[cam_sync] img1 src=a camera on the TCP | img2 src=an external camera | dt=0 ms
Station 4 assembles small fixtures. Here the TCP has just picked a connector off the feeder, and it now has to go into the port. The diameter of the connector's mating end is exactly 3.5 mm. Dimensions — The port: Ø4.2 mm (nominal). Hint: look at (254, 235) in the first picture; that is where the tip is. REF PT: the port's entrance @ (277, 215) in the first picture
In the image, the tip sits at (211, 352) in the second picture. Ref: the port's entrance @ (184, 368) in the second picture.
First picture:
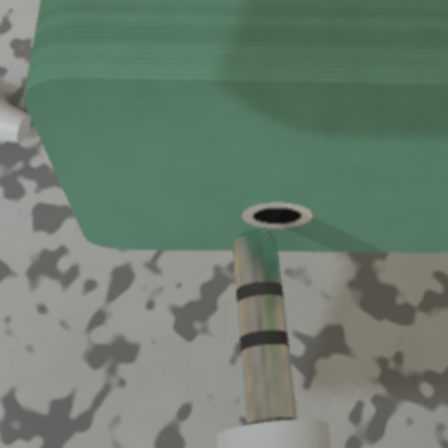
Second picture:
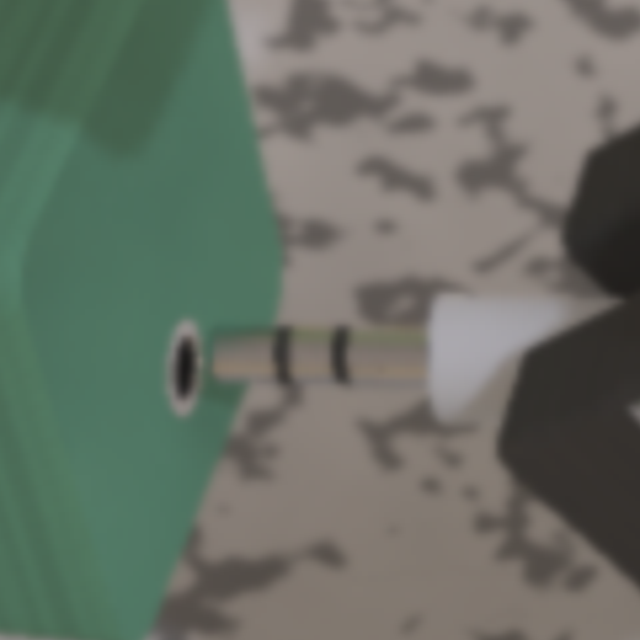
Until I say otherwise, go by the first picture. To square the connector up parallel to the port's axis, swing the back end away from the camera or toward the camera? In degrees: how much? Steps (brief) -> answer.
Tip at (254, 235)
10 mm back along its center line: (266, 369)
If it were straight, that would be at (253, 370)
The difference has a component of 0.2 px toward the camera
At about 2.73 px/mm, that's 0.2 / 2.73 = 0.1 mm
Its back end leans asin(0.1 / 10) = 1° that way, so its tip points away from the camera
So: away, 1°
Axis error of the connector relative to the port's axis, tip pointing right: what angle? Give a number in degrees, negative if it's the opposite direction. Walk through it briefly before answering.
Tip at (254, 235)
10 mm back along its center line: (266, 369)
If it were straight, that would be at (253, 370)
The difference has a component of 13.4 px right
At about 13.92 px/mm, that's 13.4 / 13.92 = 1.0 mm
Its back end leans asin(1.0 / 10) = 6° that way, so its tip points left
So: -6
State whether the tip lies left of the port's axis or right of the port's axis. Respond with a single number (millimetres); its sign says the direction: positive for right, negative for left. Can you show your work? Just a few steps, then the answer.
Tip at (254, 235), port at (277, 215)
Gap along the axis ≈ 3.0 mm
Pushed straight in, it lands at (254, 199)
Its miss has a component of 23.0 px left
Scale that way ≈ 12.16 px/mm
Offset = 23.0 / 12.16 = 1.9 mm
So: -1.9
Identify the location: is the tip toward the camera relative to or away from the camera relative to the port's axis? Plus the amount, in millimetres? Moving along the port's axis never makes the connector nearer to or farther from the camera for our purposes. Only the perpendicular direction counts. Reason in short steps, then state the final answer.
The first picture: tip at (254, 235), port at (277, 215)
The second picture: tip at (211, 352), port at (184, 368)
Let g be the gap along the axis, d the offset away from the first picture's camera, and s the offset to the right in the first picture
s ≈ -1.9 mm
In the first picture it looks 1.5 mm out along the axis: 0.94 g + 0.35 d + 0.01 s = 1.5
In the second picture it looks -1.1 mm across the axis (down is positive): 0.68 d - 0.73 s = -1.1
Solving: g = 3.0 mm, d = -3.7 mm
So: toward, 3.7 mm
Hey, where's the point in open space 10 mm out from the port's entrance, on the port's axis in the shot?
(278, 338)
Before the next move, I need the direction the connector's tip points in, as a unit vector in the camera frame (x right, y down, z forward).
[-0.10, -0.84, 0.53]
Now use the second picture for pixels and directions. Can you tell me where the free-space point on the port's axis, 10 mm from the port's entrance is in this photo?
(342, 384)
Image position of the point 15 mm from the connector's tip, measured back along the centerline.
(457, 358)
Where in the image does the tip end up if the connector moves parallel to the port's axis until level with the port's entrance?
(163, 347)
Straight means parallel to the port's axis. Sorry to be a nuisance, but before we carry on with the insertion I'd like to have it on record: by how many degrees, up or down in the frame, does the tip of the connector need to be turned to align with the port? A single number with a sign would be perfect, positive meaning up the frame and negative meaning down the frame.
+4°
